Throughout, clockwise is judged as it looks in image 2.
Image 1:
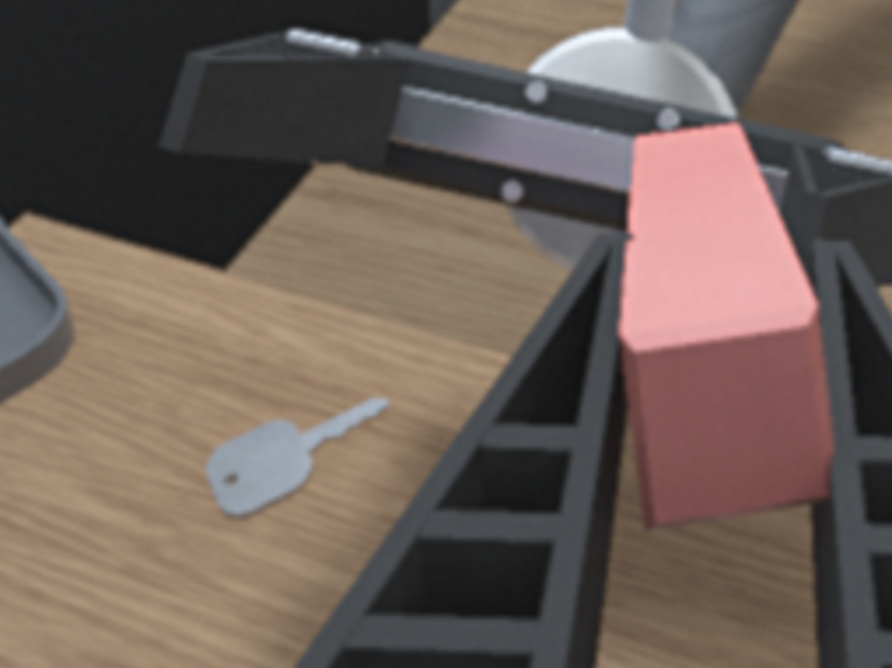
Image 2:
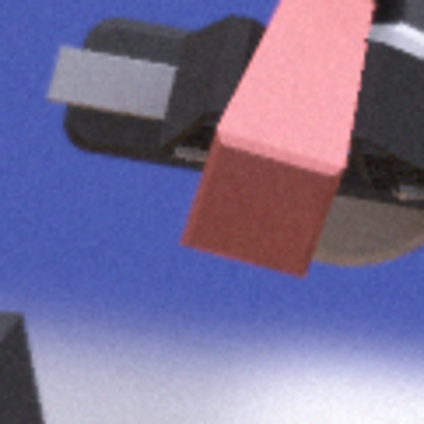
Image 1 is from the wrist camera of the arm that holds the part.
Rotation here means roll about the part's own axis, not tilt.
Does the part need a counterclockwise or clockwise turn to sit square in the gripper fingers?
Counterclockwise
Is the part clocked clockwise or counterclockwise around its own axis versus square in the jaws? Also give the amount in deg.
Clockwise, 9°
